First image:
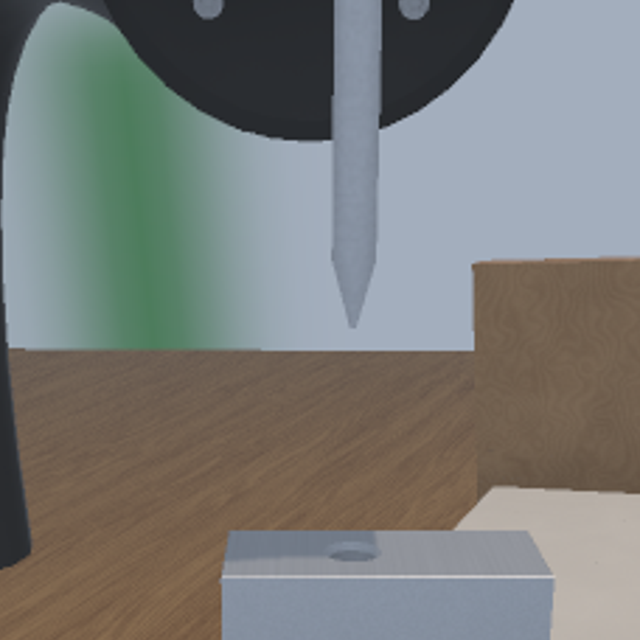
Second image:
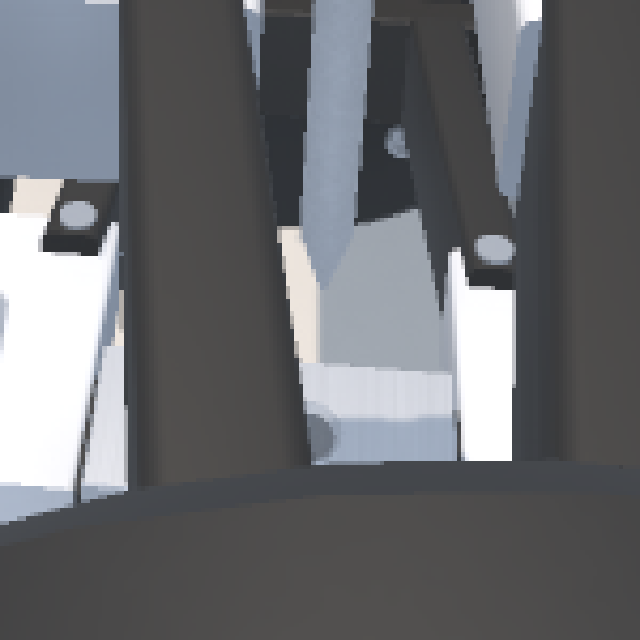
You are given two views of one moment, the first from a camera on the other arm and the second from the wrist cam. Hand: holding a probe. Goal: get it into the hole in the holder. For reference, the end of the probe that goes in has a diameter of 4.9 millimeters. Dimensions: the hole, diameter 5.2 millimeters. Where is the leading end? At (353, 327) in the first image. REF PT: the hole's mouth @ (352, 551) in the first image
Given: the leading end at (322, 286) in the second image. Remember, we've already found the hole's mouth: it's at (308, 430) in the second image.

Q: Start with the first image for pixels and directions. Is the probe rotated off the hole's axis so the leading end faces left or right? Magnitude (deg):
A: 0°
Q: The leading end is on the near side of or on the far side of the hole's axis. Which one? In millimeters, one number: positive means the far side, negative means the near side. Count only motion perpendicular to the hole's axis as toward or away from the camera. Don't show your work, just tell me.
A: 4
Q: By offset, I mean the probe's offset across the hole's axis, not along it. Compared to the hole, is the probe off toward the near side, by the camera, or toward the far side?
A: Toward the far side, 4 mm.
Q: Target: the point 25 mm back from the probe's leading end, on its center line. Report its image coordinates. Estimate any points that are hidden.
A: (356, 85)
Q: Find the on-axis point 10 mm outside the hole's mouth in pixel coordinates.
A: (354, 467)
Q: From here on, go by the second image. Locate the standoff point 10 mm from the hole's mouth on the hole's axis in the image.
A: (313, 362)
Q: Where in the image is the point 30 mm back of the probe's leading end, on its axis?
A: (341, 33)
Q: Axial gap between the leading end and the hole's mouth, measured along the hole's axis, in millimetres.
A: 25 mm
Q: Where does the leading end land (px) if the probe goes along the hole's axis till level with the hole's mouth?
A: (308, 466)
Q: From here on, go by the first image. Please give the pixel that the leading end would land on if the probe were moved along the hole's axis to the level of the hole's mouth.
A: (349, 540)
